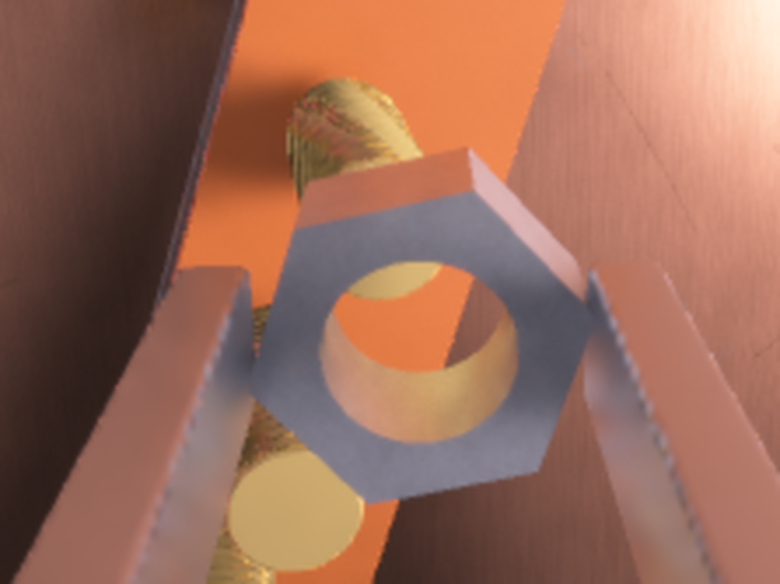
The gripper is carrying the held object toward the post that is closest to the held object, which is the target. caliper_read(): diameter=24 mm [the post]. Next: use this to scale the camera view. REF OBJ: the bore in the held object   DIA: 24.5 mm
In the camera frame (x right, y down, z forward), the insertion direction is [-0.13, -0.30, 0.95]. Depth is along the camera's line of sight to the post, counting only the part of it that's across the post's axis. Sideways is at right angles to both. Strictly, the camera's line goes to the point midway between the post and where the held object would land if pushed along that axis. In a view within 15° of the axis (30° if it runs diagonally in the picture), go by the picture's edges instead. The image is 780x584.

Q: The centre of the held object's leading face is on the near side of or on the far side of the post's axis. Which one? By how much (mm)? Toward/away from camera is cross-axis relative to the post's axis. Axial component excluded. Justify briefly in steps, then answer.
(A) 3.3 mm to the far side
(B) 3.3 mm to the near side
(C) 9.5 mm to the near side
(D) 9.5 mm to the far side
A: Leading end at (418, 293), post at (381, 232)
Gap along the axis ≈ 19.6 mm
Pushed straight on, it lands at (399, 247)
Its miss has a component of 20.2 px to the far side
Scale that way ≈ 6.06 px/mm
Offset = 20.2 / 6.06 = 3.3 mm
Answer: A
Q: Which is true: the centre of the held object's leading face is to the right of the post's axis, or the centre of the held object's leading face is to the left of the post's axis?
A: right
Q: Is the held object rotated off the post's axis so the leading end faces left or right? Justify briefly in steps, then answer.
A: Leading end at (418, 293)
20 mm back along its center line: (419, 353)
If it were straight, that would be at (442, 351)
The difference has a component of 22.4 px left
At about 8.08 px/mm, that's 22.4 / 8.08 = 2.8 mm
Its back end leans asin(2.8 / 20) = 8° that way, so its leading end points right
Answer: right
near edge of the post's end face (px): (356, 170)
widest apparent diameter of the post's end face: 141 px
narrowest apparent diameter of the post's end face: 131 px
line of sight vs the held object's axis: 22°
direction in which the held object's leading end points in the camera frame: [0.02, -0.31, 0.95]
